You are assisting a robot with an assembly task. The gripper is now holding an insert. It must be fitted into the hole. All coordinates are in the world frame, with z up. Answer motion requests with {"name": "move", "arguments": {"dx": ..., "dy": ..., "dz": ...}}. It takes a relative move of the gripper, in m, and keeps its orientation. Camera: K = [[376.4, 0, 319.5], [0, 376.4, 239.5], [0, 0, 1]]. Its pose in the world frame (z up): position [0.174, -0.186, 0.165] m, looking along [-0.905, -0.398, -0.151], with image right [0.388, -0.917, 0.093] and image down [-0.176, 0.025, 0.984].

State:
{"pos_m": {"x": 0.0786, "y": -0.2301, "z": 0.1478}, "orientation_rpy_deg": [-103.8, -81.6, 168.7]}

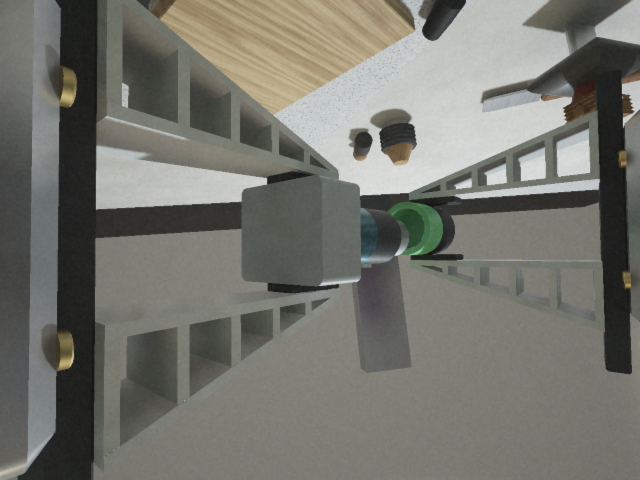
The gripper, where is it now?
{"x": 0.0786, "y": -0.2301, "z": 0.1478}
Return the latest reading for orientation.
[-103.8, -81.6, 168.7]
